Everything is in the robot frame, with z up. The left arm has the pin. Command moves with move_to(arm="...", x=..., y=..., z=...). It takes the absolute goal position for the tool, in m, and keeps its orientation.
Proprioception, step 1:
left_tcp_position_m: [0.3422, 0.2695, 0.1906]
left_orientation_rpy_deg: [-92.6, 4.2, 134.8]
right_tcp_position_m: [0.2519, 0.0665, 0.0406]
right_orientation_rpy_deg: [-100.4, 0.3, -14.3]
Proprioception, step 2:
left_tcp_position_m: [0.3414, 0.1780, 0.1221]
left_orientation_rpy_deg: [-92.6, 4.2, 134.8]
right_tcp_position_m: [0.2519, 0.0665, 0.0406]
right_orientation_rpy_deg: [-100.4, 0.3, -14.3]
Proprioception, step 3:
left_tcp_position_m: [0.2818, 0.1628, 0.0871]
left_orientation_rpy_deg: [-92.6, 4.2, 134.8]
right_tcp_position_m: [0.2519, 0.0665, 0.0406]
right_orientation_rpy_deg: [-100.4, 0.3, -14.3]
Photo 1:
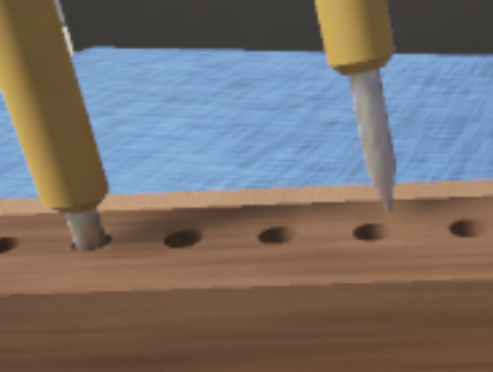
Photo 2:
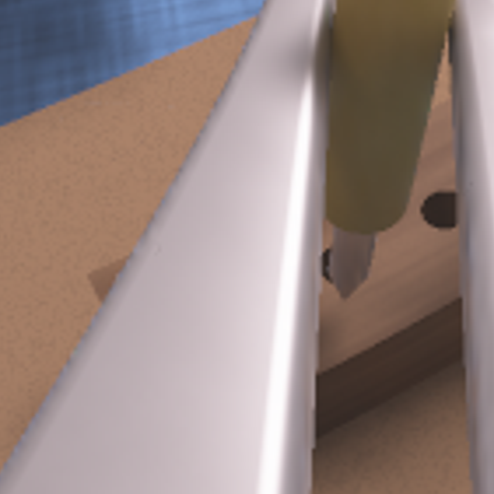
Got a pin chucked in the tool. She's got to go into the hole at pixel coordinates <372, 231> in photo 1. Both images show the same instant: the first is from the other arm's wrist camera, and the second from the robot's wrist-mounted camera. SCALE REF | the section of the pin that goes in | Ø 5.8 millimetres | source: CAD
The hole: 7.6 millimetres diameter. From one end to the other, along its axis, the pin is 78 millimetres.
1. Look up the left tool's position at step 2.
[0.3414, 0.1780, 0.1221]
